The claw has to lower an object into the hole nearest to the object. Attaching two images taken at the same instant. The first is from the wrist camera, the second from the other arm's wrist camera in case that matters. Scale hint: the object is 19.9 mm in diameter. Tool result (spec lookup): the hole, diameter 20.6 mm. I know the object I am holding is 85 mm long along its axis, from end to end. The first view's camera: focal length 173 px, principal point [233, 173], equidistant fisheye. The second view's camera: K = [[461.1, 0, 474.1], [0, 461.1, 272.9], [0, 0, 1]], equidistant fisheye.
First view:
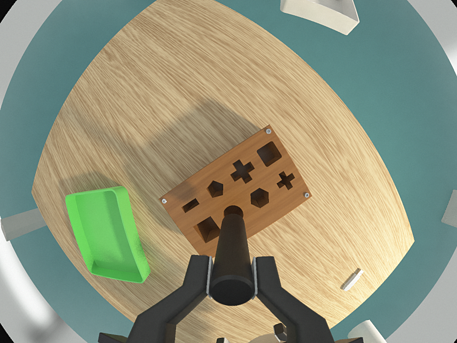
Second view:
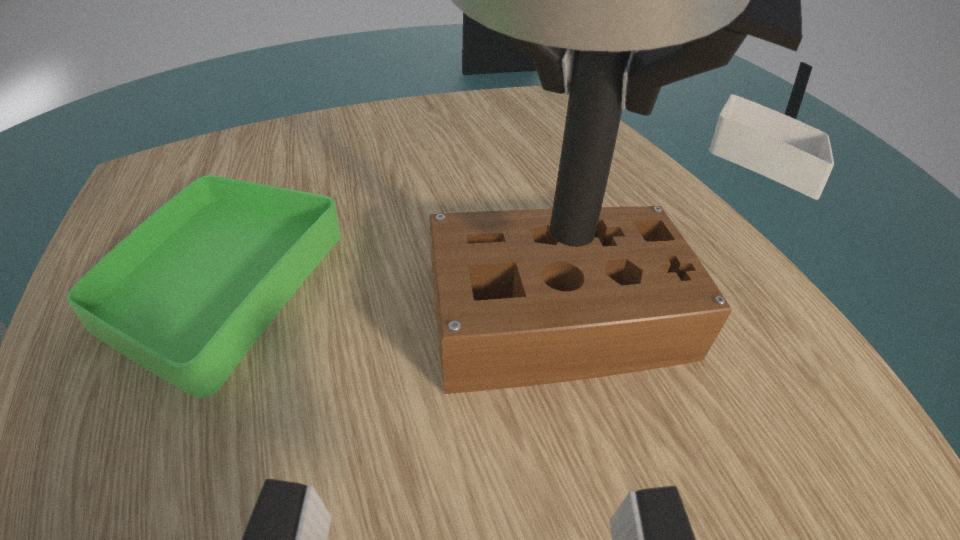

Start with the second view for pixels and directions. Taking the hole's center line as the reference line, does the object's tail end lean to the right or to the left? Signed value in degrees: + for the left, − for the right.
0
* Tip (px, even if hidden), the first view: [233, 223]
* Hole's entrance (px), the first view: [233, 215]
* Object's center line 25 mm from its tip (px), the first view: [232, 236]
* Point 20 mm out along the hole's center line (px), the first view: [233, 222]
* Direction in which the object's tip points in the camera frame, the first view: [0.00, -0.08, 1.00]
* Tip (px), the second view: [571, 234]
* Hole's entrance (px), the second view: [562, 276]
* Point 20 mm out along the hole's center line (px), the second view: [569, 242]
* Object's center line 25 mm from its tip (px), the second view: [581, 184]
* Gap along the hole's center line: 24.4 mm
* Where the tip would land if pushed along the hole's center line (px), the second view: [563, 276]
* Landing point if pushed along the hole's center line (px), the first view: [233, 215]
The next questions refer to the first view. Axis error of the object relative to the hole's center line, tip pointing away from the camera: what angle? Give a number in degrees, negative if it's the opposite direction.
0
